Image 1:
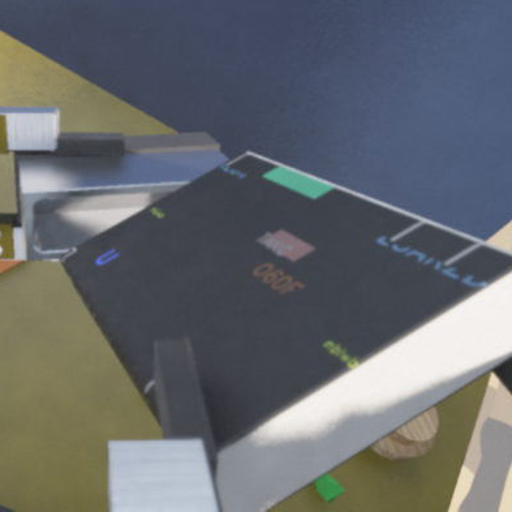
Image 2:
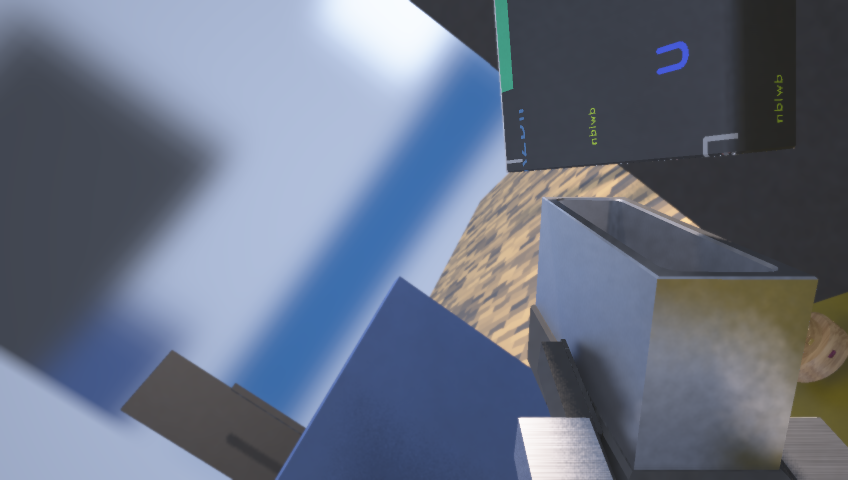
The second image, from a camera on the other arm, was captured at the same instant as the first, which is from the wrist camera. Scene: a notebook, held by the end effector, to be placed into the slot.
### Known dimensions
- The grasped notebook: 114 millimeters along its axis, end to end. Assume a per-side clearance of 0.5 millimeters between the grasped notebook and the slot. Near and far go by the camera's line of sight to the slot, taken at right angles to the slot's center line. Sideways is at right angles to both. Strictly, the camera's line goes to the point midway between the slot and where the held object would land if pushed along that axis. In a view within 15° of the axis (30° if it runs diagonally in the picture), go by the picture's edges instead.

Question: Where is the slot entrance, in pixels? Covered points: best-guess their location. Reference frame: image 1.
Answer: (138, 220)

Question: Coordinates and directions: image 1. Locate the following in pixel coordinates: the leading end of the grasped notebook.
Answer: (164, 225)

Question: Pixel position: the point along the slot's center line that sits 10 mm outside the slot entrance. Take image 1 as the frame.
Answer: (143, 230)

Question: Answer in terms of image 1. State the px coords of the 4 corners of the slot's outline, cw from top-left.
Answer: (32, 200), (240, 187), (236, 238), (35, 252)

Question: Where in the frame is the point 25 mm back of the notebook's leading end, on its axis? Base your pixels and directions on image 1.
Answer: (193, 247)

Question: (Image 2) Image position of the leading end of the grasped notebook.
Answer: (617, 163)

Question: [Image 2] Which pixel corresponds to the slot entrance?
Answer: (636, 223)

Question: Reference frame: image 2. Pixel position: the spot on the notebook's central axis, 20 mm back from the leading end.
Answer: (614, 84)

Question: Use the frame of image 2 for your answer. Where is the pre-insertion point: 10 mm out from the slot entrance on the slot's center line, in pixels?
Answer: (640, 185)

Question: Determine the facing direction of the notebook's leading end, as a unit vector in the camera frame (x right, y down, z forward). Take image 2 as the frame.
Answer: [0.09, 0.99, 0.13]

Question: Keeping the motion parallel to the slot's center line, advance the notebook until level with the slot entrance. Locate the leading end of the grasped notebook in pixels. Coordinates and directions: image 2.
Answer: (612, 218)

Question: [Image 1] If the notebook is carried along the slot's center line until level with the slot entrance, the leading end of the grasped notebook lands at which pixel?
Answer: (154, 209)

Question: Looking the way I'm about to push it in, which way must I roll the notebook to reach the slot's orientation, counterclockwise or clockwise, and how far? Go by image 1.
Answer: Clockwise, 24°.

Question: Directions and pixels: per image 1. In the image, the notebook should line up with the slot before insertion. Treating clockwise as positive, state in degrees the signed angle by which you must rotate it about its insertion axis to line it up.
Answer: +24°

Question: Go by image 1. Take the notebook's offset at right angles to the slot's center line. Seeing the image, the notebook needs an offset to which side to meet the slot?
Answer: The left

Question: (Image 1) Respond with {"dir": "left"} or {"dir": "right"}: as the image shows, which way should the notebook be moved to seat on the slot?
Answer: {"dir": "left"}

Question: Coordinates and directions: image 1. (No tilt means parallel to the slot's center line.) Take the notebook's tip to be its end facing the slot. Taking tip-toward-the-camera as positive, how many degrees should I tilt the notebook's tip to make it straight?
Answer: 2 degrees

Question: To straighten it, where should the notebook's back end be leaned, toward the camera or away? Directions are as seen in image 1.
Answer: It should be leaned away from the camera.

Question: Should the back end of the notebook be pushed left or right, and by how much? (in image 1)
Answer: Left, 9°

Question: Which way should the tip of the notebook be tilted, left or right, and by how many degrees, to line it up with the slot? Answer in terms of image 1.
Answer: Right, 9 degrees

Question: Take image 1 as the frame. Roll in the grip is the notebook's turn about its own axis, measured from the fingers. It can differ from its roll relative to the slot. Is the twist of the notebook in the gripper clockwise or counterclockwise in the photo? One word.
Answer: counterclockwise

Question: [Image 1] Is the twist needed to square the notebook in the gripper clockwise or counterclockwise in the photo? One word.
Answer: clockwise
